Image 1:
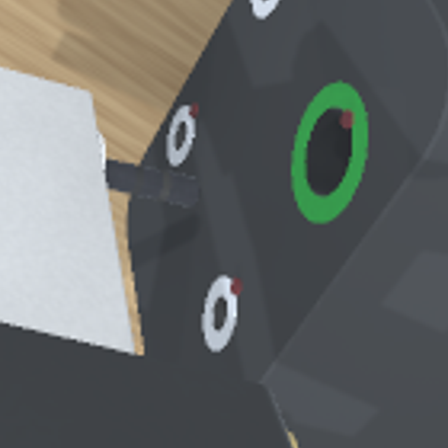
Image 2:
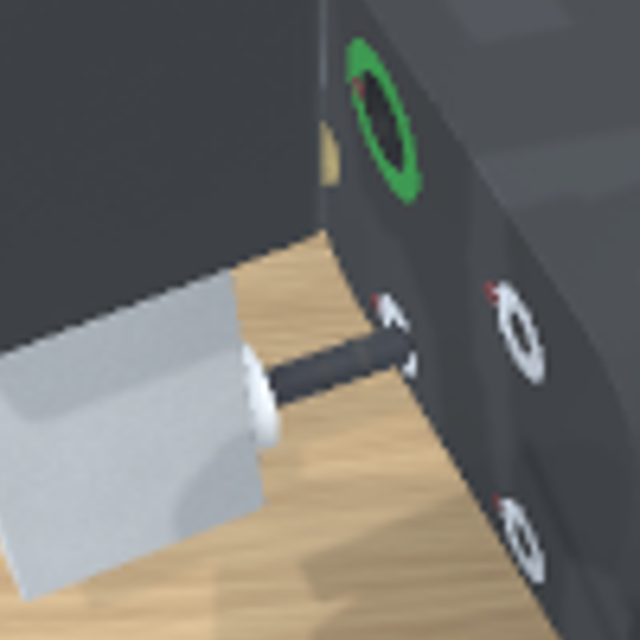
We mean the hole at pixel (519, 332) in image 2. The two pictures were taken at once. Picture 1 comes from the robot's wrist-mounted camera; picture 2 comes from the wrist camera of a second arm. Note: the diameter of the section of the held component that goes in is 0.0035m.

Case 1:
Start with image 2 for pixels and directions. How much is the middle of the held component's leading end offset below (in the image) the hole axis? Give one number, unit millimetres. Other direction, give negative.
-2.7
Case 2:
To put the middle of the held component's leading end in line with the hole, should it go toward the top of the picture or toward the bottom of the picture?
Down
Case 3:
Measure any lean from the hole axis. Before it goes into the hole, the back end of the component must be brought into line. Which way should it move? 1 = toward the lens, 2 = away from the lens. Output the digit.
2
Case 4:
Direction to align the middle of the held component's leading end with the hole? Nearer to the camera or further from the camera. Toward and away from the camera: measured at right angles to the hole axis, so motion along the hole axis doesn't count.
Nearer
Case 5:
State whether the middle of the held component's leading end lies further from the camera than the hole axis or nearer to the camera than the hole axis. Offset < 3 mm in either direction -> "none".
Further
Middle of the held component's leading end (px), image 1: (196, 192)
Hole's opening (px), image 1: (219, 313)
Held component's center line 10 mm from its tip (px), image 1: (120, 176)
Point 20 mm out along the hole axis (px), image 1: (63, 274)
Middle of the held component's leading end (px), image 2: (408, 341)
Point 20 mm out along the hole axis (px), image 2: (295, 420)
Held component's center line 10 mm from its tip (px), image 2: (301, 378)
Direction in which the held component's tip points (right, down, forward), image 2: [0.86, -0.31, 0.40]
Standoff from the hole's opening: 6.0 mm
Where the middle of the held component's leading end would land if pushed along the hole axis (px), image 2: (471, 317)
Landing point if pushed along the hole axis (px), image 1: (241, 204)
